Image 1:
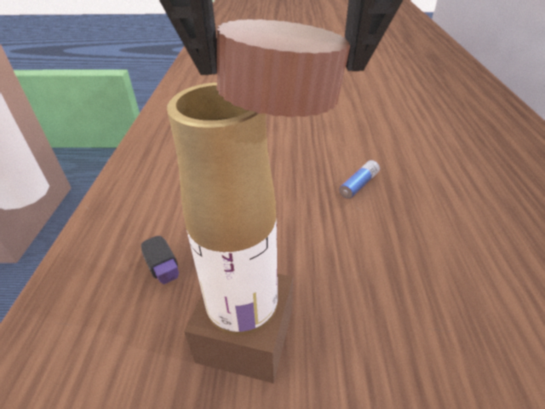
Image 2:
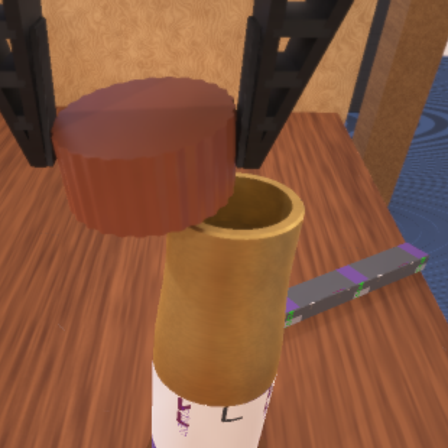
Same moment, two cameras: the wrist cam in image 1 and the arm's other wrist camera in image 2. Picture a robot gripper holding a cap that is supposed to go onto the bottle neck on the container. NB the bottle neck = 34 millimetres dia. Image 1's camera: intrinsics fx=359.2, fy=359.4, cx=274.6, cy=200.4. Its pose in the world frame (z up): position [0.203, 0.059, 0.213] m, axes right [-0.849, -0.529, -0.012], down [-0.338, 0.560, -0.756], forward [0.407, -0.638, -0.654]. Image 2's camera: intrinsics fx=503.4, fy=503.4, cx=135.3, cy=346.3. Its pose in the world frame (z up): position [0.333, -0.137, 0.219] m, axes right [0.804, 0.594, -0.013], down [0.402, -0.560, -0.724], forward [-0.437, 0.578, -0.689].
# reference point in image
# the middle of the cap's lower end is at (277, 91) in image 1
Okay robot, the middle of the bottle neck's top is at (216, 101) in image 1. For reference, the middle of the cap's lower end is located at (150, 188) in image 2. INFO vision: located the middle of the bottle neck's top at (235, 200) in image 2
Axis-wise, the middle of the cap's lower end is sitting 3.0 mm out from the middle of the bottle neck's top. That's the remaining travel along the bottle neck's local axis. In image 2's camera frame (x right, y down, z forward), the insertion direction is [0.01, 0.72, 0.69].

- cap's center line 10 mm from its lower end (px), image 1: (281, 61)
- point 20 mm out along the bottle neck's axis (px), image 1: (208, 40)
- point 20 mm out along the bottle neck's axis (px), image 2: (246, 118)
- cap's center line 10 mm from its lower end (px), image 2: (145, 149)
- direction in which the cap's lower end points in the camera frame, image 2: [0.13, 0.67, 0.73]
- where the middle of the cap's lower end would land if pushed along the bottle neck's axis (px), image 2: (150, 199)
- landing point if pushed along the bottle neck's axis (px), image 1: (278, 100)
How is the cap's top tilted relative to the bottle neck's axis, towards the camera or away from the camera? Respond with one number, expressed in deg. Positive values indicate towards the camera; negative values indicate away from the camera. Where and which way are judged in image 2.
5
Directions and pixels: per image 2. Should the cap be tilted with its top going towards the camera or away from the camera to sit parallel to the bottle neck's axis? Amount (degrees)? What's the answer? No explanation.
5° away
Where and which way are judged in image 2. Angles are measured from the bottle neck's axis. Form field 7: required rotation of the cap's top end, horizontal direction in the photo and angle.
Right, 6°
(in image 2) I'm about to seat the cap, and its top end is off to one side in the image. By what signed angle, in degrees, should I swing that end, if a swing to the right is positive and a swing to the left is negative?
6°
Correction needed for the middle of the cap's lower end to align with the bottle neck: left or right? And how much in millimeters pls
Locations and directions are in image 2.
21.3 mm right
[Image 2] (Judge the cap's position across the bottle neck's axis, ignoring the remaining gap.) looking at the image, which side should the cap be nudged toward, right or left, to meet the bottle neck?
right
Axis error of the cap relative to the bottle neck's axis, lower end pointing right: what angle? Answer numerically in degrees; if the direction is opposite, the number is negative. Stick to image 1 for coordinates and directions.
-7
